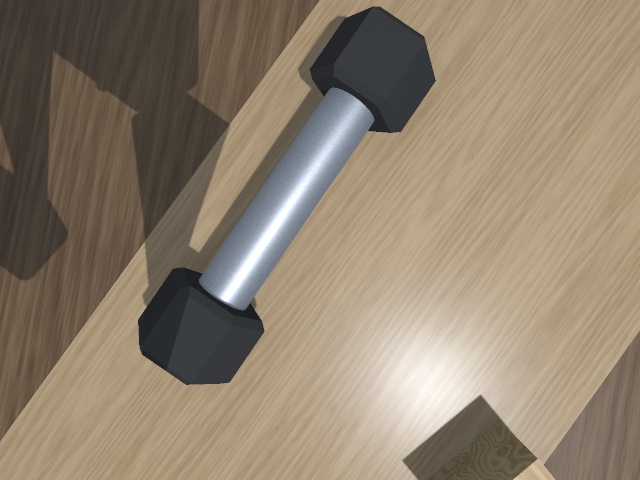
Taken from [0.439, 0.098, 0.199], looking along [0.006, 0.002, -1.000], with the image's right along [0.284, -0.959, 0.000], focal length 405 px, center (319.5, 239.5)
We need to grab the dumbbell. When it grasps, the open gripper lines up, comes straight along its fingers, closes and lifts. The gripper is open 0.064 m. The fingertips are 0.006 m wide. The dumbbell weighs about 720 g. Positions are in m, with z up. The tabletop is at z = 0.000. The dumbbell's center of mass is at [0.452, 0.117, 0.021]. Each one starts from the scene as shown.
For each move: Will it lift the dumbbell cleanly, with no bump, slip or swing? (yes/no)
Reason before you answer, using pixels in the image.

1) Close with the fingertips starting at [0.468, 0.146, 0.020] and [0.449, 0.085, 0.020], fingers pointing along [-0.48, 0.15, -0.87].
Open fingertips: [234, 148] and [355, 228]
Their height above the table: 0.020 m
Way in: clear.
The fingers overlap it by 0.016 m from their tips.
Width at the pads: 0.023 m
Once gripped, the pads press on it head-on.
Weight: about 720 g
Center of mass: [287, 200]
The pads can hold that.
Answer: yes

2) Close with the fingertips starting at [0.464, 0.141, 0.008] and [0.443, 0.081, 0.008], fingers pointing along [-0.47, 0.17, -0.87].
Open fingertips: [247, 164] and [357, 244]
Their height above the table: 0.008 m
Way in: clear.
The fingers overlap it by 0.030 m from their tips.
Width at the pads: 0.023 m
Once gripped, the pads press on it head-on.
Weight: about 720 g
Center of mass: [287, 200]
The pads can hold that.
Answer: yes

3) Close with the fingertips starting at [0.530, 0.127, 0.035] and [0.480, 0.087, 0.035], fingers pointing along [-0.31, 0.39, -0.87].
Open fingertips: [315, 6] and [374, 152]
Their height above the table: 0.035 m
Way in: clear.
The fingers overlap it by 0.010 m from their tips.
They meet a corner or a slope.
That's too steep for friction to hold.
Answer: no

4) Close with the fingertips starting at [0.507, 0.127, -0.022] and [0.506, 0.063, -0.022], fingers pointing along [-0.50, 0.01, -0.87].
Open fingertips: [304, 107] and [416, 142]
Their height above the table: -0.022 m
Way in: a finger hits the table at [312, 63].
Answer: no

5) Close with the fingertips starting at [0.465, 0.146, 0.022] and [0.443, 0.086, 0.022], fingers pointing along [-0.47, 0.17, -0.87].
Open fingertips: [231, 153] and [349, 240]
Their height above the table: 0.022 m
Way in: clear.
The fingers overlap it by 0.014 m from their tips.
Width at the pads: 0.023 m
Once gripped, the pads press on it head-on.
Weight: about 720 g
Center of mass: [287, 200]
The pads can hold that.
Answer: yes

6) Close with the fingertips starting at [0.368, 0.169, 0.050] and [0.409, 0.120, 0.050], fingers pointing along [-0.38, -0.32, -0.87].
Open fingertips: [78, 373] and [239, 303]
Their height above the table: 0.050 m
Way in: clear.
Between the pads: nothing. They close 0.008 m short of it.
Answer: no

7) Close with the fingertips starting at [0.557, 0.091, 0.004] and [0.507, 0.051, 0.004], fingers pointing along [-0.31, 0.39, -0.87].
Open fingertips: [404, 11] and [454, 134]
Their height above the table: 0.004 m
Way in: clear.
Between the pads: nothing. They close 0.008 m to the side of it.
Answer: no
